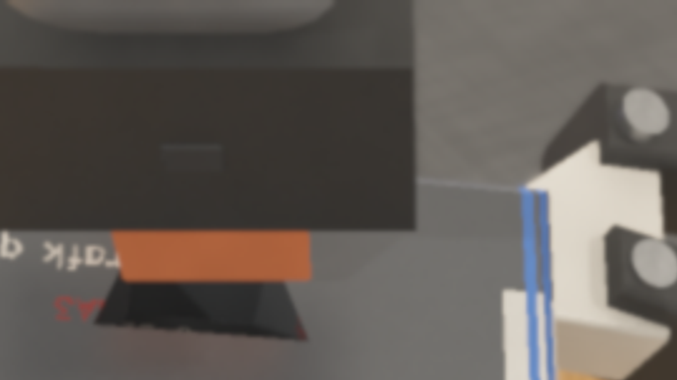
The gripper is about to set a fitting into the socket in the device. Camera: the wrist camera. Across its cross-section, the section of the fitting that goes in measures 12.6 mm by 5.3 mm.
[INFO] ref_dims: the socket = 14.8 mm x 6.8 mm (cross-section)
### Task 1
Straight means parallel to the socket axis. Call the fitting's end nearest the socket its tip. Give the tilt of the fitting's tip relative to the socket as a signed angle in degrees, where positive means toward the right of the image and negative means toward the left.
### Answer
+9°

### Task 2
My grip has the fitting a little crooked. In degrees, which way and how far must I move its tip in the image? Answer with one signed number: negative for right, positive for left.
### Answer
9°

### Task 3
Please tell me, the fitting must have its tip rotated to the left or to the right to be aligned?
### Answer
To the left.

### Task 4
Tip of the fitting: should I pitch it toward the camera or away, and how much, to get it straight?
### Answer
Toward, 2°

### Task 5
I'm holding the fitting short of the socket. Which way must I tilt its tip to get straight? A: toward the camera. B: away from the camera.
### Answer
A

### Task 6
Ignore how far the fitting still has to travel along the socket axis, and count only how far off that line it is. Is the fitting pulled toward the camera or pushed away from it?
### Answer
pushed

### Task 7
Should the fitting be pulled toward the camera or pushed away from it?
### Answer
pulled
